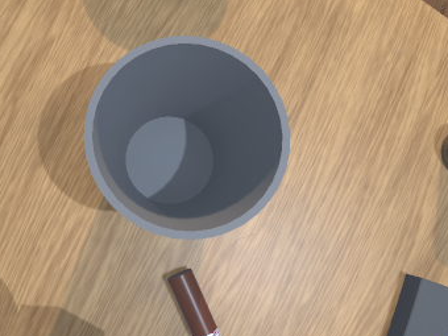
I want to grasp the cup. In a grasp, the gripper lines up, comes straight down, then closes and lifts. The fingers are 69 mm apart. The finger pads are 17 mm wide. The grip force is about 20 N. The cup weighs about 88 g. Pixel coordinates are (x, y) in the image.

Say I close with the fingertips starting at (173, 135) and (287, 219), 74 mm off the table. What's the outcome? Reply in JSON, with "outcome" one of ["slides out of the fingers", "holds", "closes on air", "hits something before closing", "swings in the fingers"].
{"outcome": "holds"}
